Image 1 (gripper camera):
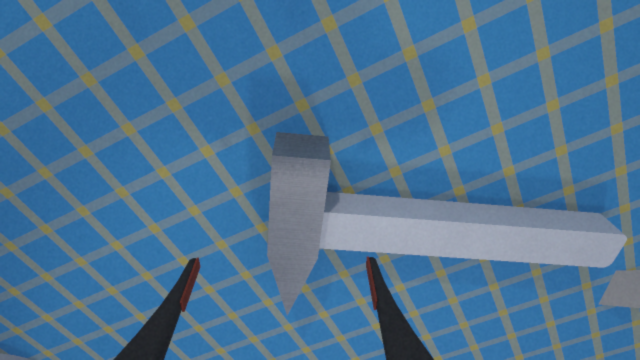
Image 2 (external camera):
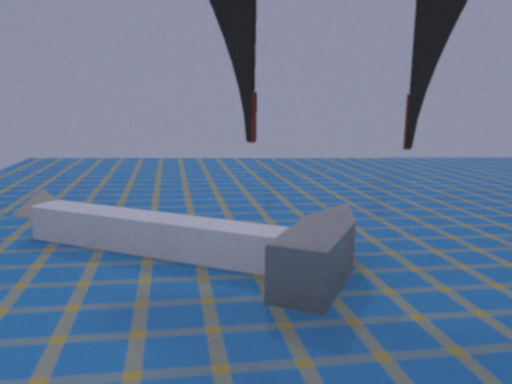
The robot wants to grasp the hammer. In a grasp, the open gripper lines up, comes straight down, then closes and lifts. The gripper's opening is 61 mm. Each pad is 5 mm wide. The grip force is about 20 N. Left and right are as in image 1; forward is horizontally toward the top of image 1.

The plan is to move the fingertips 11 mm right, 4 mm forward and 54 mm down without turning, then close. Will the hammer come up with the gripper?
Yes.

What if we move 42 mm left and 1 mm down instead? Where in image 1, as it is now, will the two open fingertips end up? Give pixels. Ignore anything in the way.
(84, 261) and (252, 260)

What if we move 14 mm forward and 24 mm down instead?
(209, 193) and (360, 192)

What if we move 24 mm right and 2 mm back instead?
(267, 265) and (431, 264)

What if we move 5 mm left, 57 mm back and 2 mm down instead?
(209, 354) and (346, 353)
